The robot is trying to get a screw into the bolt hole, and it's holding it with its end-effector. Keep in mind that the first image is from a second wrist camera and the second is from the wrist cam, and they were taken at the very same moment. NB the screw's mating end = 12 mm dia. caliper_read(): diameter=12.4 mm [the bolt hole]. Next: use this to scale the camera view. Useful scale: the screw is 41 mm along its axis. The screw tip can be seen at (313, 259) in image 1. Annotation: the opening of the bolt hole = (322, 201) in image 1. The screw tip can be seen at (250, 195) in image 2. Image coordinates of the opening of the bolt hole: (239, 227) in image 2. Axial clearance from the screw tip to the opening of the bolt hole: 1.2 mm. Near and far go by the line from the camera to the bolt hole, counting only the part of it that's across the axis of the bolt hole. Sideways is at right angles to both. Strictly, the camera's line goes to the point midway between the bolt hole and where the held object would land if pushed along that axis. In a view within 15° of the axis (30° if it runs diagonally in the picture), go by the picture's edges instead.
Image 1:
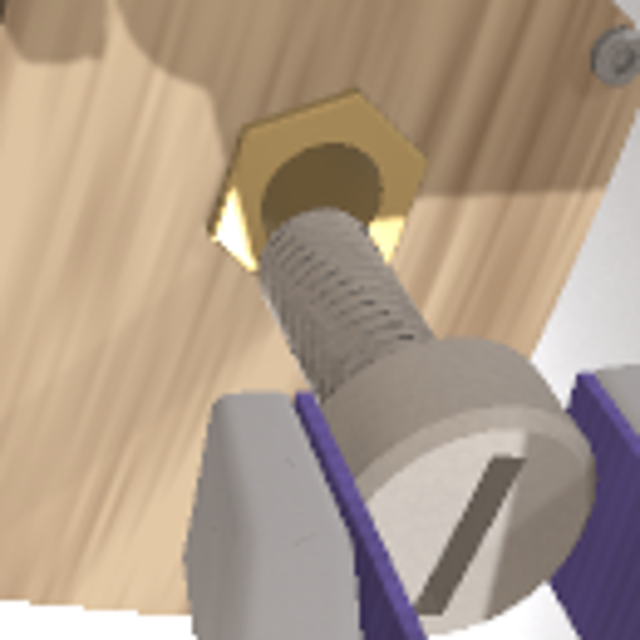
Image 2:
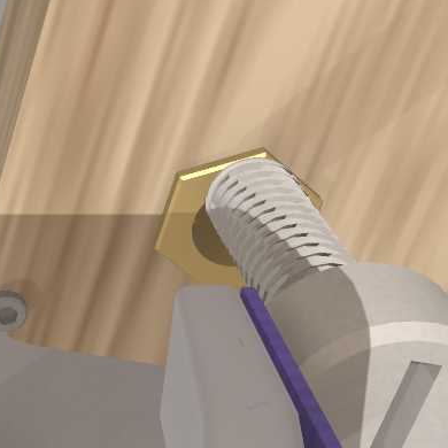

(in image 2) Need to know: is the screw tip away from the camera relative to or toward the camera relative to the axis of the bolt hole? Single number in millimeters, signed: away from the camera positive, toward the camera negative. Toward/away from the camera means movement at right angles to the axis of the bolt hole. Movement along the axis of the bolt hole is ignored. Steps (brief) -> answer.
Image 2: tip at (250, 195), bolt hole at (239, 227)
Image 1: tip at (313, 259), bolt hole at (322, 201)
Let g be the gap along the axis, d the offset away from image 2's camera, and s the offset to the right in image 2
s ≈ 3.3 mm
In image 2 it looks -2.9 mm out along the axis: 0.61 g + 0.79 d - 0.01 s = -2.9
In image 1 it looks 4.2 mm out along the axis: 0.57 g - 0.82 d - 0.06 s = 4.2
Solving: g = 1.2 mm, d = -4.5 mm
Answer: -4.5

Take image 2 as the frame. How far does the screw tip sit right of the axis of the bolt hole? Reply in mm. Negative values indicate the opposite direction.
3.3

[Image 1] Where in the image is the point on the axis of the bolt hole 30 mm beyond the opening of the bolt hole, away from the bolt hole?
(435, 384)

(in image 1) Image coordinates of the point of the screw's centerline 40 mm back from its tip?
(463, 532)

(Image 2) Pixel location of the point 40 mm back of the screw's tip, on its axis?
(391, 422)

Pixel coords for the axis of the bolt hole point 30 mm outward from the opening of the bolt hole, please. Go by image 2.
(329, 387)

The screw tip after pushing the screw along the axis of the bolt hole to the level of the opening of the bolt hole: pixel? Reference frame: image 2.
(247, 190)

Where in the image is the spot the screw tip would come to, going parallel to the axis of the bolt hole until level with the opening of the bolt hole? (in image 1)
(310, 253)

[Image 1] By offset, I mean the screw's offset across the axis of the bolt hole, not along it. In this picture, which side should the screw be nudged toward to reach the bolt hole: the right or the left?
It should be nudged toward the right.

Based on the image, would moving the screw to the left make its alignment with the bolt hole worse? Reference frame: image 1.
Yes
